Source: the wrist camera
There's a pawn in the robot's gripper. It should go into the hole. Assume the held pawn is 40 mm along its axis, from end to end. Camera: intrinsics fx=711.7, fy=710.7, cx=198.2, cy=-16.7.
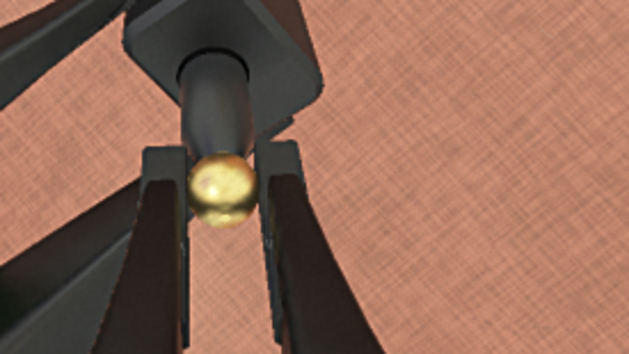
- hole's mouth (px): [213, 76]
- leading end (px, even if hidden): [213, 79]
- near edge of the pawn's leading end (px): [210, 54]
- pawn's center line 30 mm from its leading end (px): [221, 178]
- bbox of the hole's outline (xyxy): [176, 46, 249, 105]
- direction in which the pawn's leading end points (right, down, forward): [-0.04, -0.49, 0.87]
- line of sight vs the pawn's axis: 37 deg
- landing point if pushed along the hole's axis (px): [213, 79]
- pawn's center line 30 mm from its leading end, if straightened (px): [222, 178]
